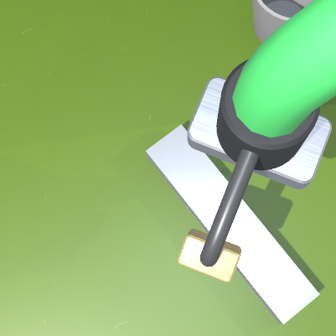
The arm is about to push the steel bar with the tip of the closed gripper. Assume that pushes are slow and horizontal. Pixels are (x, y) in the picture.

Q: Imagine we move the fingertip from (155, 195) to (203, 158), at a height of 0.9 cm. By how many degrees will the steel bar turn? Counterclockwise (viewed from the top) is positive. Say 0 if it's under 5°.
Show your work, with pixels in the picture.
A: In the picture, it goes mostly right.
The center of mass is at (229, 222).
The push's line passes above the center of mass.
Pushing right, above the center of mass, turns it clockwise.
Answer: -22
